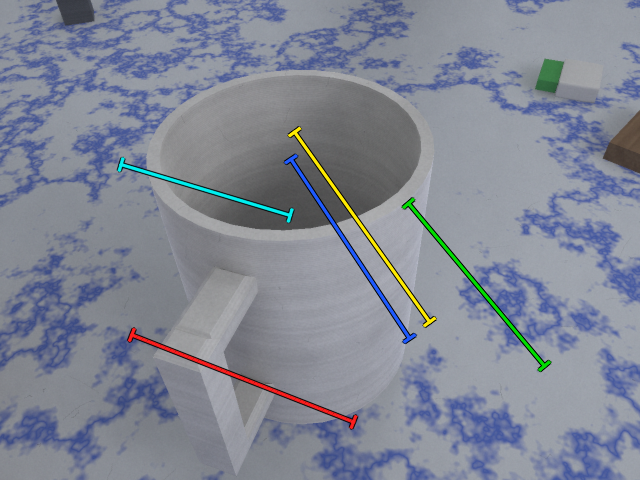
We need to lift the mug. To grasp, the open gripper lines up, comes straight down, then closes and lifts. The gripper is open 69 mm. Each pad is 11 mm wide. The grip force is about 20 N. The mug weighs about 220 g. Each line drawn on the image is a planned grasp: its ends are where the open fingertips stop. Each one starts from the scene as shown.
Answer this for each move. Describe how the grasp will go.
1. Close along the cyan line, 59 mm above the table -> It's held firmly, and lifts cleanly.
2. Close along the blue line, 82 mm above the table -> It's held firmly, and lifts cleanly.
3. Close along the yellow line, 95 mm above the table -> The fingers miss it, and close on air.
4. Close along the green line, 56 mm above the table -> A finger hits the mug on the way in.
